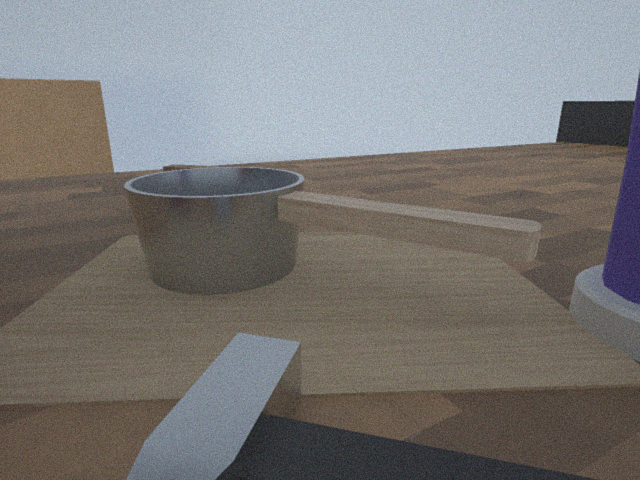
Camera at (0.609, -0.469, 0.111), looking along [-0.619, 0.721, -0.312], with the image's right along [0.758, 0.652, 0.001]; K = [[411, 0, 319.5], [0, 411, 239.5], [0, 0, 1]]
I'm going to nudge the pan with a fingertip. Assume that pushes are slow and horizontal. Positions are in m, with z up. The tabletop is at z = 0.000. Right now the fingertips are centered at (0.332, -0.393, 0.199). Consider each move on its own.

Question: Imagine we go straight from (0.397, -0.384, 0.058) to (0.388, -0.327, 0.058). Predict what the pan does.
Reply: It slides along with almost no turn.

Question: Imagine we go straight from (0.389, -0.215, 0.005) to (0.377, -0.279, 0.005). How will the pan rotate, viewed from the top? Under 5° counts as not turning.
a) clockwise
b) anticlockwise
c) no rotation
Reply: b

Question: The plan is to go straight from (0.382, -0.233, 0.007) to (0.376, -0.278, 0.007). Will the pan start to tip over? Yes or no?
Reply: No
